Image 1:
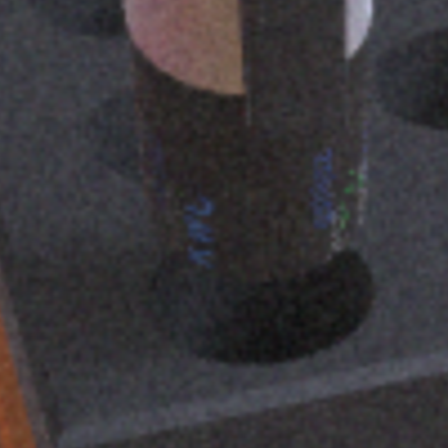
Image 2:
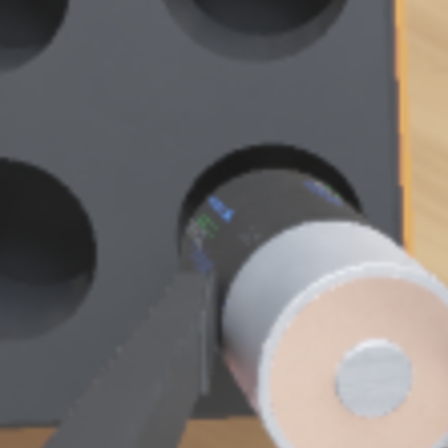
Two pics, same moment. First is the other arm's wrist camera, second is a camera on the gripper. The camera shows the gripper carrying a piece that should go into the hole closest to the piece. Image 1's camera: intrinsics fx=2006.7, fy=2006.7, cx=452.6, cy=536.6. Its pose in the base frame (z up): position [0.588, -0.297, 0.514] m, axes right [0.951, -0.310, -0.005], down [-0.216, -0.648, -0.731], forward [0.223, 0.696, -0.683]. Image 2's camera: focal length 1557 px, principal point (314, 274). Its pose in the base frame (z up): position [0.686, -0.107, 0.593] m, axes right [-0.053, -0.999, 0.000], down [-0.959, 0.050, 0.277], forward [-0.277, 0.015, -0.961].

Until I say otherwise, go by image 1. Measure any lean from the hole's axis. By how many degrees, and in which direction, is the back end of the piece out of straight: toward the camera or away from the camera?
15°, toward the camera
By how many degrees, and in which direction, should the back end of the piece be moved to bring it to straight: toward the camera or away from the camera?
15°, away from the camera
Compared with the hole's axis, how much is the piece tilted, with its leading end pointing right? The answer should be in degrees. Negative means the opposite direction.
-2
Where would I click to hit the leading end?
(256, 199)
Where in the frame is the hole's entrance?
(260, 293)
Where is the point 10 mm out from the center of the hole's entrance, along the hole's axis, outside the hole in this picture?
(254, 225)
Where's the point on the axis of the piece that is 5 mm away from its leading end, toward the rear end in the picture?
(254, 170)
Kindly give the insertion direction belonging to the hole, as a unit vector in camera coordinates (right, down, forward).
[0.01, 0.73, 0.68]
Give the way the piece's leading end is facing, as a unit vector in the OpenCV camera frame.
[-0.06, 0.54, 0.84]
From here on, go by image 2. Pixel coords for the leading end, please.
(270, 258)
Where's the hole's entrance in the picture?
(271, 237)
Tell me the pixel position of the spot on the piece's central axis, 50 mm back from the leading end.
(371, 377)
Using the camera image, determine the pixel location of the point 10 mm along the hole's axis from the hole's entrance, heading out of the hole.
(270, 255)
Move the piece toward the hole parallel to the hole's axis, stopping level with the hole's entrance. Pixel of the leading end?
(272, 234)
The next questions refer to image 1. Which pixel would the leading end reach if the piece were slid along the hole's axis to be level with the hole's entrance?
(264, 293)
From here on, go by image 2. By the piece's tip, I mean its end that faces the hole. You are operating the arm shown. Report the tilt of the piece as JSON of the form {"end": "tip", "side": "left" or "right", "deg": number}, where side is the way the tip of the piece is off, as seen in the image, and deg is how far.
{"end": "tip", "side": "left", "deg": 15}
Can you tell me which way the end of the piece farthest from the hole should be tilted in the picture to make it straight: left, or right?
Left
